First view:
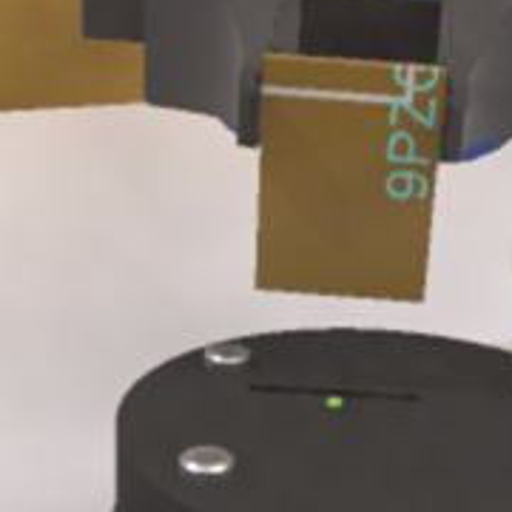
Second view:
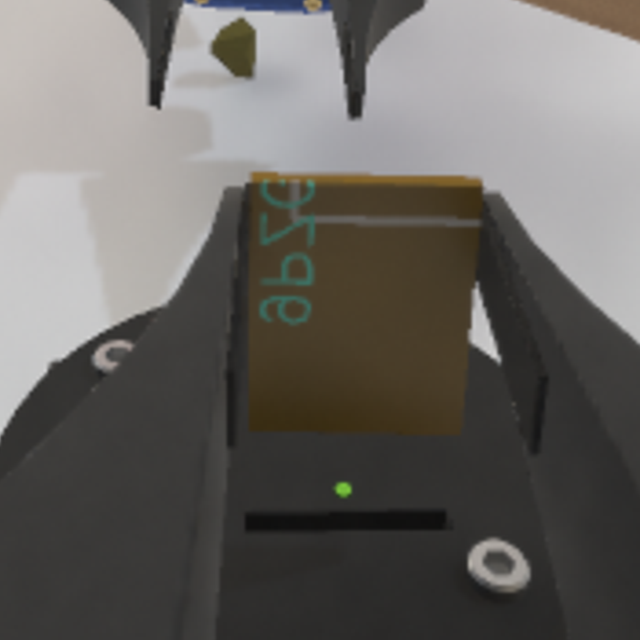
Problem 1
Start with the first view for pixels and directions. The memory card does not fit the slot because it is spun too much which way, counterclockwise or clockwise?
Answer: clockwise
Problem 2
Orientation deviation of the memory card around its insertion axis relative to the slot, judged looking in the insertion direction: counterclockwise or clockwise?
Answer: clockwise
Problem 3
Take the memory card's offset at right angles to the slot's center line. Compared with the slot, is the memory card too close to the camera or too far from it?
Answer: Too far
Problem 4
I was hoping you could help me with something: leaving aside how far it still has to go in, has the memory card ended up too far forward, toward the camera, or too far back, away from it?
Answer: back
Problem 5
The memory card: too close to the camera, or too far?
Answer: Too far
